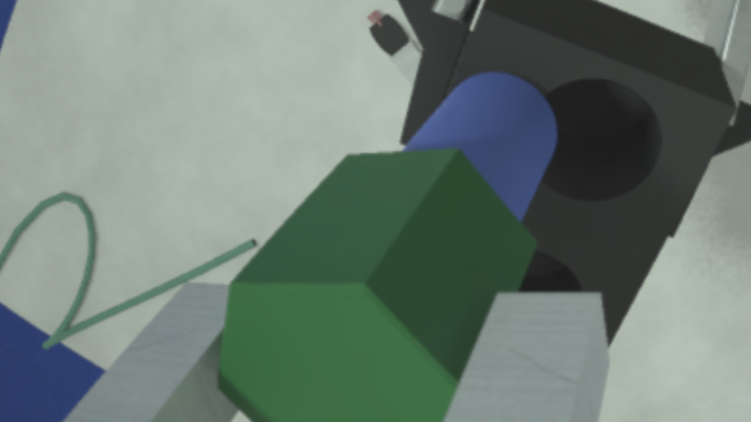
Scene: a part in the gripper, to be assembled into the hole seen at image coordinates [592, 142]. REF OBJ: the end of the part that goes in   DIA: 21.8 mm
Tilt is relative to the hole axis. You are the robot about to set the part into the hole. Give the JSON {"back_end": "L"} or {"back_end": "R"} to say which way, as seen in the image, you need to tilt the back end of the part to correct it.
{"back_end": "R"}
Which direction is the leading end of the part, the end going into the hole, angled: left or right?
right
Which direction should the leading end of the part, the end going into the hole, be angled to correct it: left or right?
left
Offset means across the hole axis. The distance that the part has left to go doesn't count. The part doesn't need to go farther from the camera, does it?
Yes, it does.
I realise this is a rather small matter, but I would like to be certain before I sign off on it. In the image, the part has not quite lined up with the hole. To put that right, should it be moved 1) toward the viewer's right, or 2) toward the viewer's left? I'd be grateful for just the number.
1
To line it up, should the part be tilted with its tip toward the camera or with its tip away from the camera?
Tilt it 3° with its tip toward the camera.
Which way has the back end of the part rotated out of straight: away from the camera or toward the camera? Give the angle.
Toward the camera, 3°
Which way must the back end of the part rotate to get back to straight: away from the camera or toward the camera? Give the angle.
Away from the camera, 3°
